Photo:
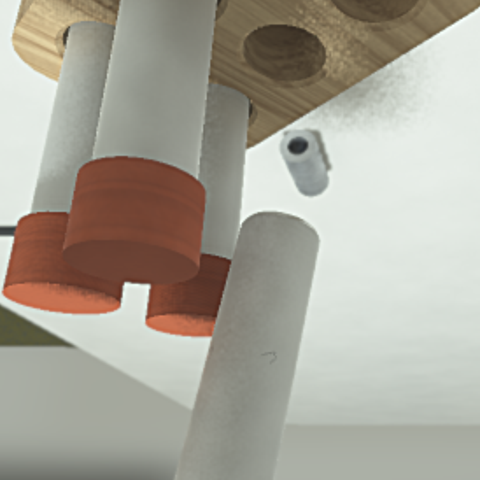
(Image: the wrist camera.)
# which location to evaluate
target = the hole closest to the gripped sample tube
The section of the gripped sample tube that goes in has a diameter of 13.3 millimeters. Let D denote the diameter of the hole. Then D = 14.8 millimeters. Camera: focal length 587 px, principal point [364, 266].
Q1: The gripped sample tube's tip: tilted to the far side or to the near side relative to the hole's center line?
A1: Far side

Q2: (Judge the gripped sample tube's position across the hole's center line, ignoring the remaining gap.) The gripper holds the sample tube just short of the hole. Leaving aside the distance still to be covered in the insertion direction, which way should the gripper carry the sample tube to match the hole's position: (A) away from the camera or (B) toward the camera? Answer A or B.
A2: B

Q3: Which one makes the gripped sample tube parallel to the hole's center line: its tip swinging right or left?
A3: Left

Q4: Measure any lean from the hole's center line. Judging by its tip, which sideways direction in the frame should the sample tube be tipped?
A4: Left
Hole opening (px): [284, 58]
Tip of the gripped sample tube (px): [281, 229]
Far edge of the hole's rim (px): [283, 85]
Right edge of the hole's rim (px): [326, 63]
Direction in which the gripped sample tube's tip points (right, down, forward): [0.14, -0.89, 0.43]
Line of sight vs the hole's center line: 51 degrees
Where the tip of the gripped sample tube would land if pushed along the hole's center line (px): [289, 77]
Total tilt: 10 degrees
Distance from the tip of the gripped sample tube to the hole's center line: 5.2 mm
